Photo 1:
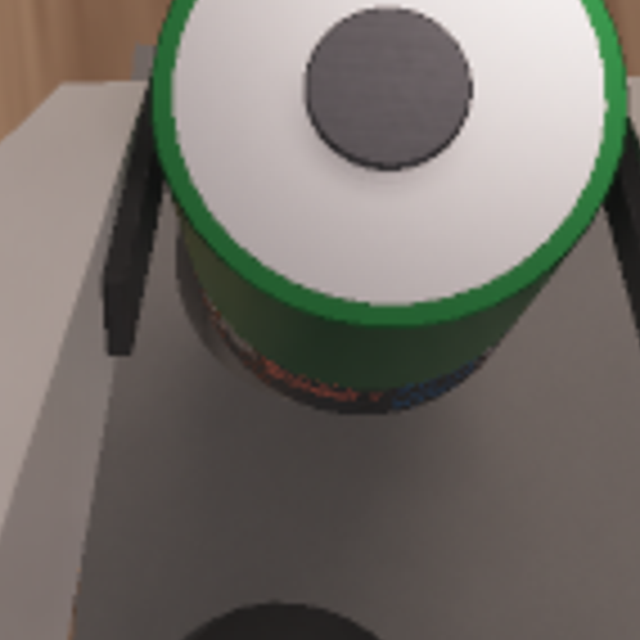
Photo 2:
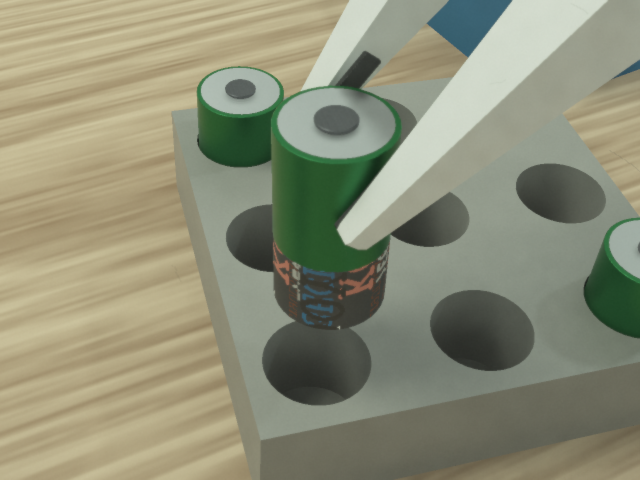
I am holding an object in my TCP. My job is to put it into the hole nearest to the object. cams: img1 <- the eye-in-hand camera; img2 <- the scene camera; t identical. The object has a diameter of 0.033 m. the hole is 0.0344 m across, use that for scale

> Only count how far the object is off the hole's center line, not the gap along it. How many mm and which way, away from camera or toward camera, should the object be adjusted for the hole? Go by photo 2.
5 mm toward the camera.
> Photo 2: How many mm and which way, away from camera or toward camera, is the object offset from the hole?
5 mm away from the camera.
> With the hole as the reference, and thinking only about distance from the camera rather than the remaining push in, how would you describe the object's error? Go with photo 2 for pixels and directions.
Further from the camera than the target
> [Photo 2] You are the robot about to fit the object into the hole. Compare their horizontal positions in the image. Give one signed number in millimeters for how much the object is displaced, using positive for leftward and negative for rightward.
-2 mm
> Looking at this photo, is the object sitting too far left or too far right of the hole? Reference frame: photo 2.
It's sitting too far right.
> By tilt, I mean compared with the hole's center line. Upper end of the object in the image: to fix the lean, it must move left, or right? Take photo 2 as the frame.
right
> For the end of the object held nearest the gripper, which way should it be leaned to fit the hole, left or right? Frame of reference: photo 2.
right
